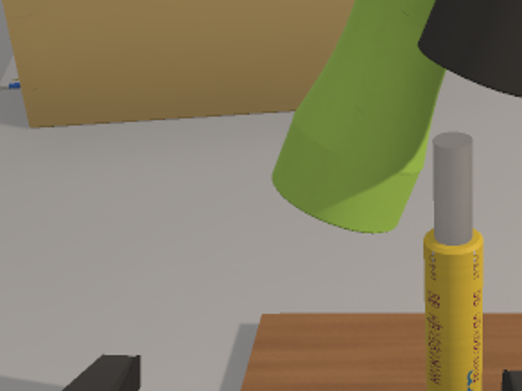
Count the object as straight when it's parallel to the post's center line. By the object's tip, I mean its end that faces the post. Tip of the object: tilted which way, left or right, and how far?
24° to the left
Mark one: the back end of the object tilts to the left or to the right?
right
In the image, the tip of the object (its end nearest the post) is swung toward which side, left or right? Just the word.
left
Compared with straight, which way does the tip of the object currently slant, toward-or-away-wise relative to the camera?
Toward the camera
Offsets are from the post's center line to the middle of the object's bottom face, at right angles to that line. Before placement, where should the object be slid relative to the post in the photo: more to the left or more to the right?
It should be slid more to the right.
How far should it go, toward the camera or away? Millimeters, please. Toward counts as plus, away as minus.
-25 mm
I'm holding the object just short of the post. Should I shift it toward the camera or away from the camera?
I should shift it away from the camera.
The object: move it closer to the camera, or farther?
Farther
